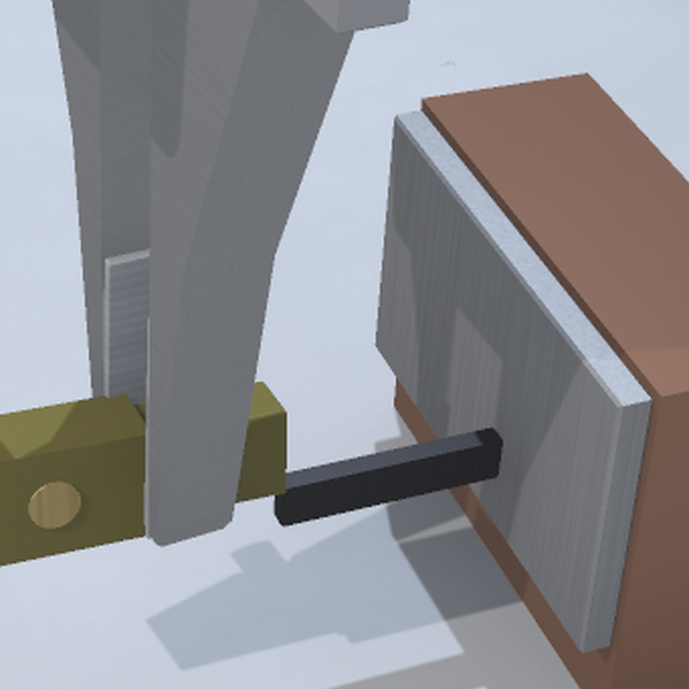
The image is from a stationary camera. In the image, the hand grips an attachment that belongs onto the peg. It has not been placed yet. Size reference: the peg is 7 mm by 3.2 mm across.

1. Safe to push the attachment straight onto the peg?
Not yet. Turn the attachment 8.5° clockwise, as seen from its tail end. Move the attachment 0.0088 m toward the bottom of the picture and 0.0061 m away from the viewer. Then slide it straight on.
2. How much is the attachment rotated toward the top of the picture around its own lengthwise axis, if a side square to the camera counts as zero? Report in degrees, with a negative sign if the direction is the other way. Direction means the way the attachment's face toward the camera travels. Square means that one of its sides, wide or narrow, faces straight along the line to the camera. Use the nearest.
-32.7
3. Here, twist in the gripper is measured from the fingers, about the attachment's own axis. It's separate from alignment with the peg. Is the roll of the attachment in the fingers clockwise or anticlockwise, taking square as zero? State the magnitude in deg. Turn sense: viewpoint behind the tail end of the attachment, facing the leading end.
anticlockwise, 8.4°
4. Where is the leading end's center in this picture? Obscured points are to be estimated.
x=275, y=436
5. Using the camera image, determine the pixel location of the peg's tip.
x=277, y=501
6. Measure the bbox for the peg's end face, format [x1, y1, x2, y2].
[273, 479, 281, 523]
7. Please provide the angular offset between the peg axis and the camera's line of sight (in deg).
73.0°
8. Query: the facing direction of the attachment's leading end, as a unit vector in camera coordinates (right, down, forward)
[0.89, -0.15, 0.42]
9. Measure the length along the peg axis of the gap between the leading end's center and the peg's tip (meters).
0.0003 m
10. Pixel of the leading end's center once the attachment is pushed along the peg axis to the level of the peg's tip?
x=276, y=436
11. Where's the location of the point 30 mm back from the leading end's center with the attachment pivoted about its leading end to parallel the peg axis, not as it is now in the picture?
x=61, y=482
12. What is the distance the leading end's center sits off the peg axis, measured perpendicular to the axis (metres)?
0.0107 m
